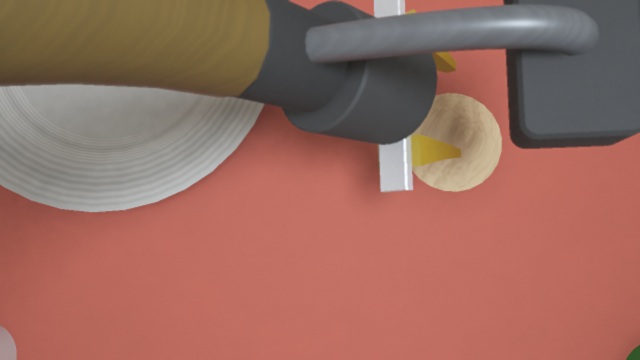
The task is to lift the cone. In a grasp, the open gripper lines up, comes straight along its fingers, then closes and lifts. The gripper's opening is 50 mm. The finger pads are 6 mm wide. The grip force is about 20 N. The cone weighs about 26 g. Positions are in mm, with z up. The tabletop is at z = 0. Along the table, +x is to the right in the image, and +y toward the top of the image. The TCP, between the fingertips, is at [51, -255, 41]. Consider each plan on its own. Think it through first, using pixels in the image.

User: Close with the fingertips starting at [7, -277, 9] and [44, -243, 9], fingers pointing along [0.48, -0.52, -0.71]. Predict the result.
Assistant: Open fingertips: [378, 153] and [430, 105]
Their height above the table: 9 mm
Way in: clear.
Between the pads: nothing. They close 2 mm short of it.
Answer: The fingers miss it, and close on air.

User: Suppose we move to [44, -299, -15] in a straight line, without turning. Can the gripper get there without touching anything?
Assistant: Path of the gripper's tip: [454, 110] to [423, 188]
Height above the table: 41 mm to -15 mm
After 35 mm, a finger hits the cone at [432, 116].
Answer: No.
